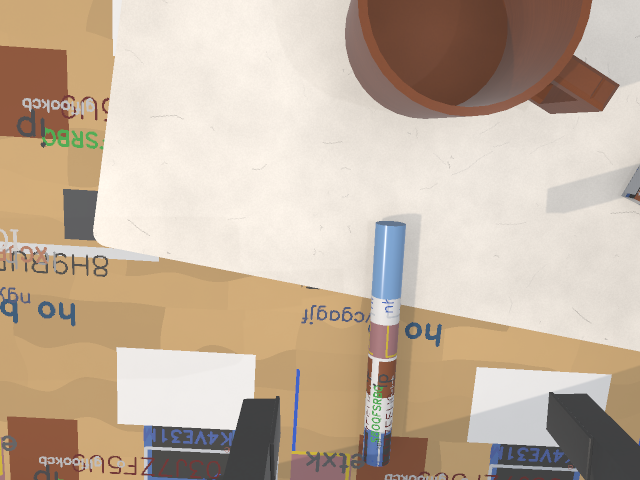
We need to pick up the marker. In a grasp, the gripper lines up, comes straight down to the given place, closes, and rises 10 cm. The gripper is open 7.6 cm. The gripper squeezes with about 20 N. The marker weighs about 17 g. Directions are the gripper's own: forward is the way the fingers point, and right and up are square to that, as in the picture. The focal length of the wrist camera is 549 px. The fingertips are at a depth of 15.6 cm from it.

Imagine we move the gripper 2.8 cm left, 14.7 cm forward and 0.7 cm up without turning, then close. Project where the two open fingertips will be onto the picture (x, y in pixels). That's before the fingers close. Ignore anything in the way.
[244, 264] and [384, 262]

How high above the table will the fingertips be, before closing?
0.7 cm

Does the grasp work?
No.
